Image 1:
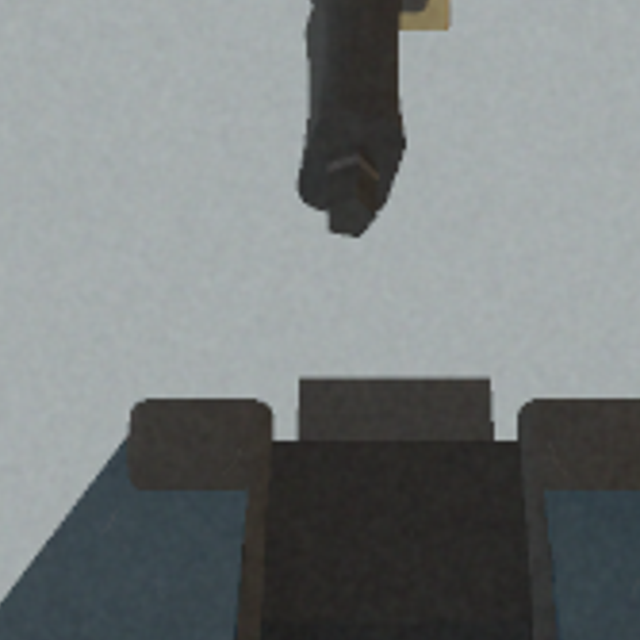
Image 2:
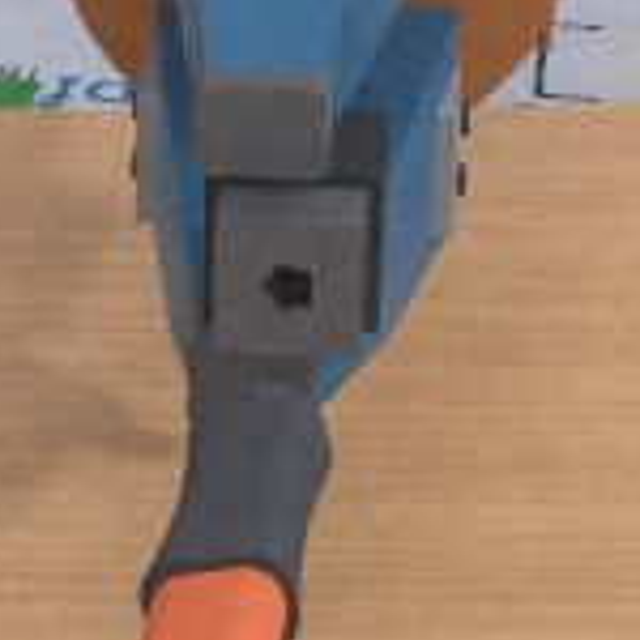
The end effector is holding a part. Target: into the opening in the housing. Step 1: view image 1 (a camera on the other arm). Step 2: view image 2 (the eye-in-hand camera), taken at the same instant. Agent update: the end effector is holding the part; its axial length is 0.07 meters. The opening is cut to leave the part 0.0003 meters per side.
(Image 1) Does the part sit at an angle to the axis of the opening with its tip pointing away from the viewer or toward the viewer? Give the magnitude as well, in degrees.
away, 3 deg
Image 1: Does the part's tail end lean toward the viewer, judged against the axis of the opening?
yes
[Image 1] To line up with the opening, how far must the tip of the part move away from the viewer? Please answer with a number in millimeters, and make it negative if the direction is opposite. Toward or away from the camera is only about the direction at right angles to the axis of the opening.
-0.2
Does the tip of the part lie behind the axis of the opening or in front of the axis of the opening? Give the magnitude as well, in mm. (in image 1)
behind, 0.2 mm
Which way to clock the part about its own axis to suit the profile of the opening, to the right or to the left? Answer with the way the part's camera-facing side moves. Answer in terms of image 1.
left
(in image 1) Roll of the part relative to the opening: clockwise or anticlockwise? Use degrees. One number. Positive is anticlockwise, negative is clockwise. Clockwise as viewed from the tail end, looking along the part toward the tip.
15
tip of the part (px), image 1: [349, 219]
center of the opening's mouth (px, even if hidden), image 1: [394, 451]
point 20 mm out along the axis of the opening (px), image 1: [393, 276]
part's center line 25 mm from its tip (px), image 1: [353, 40]
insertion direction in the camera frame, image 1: [0.00, 0.49, -0.87]
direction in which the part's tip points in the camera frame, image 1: [0.00, 0.54, -0.84]
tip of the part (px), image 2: [271, 402]
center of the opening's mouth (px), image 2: [287, 289]
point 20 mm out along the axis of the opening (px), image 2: [273, 395]
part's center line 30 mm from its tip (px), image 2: [218, 612]
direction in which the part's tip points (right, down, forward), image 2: [0.15, -0.37, 0.92]
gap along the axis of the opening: 27.7 mm
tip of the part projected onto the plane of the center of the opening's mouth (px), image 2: [291, 253]
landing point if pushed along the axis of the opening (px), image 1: [344, 453]
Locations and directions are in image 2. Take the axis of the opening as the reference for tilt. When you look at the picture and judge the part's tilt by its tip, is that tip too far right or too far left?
The tip is too far right.
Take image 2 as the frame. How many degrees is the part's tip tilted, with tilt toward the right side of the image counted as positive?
3°
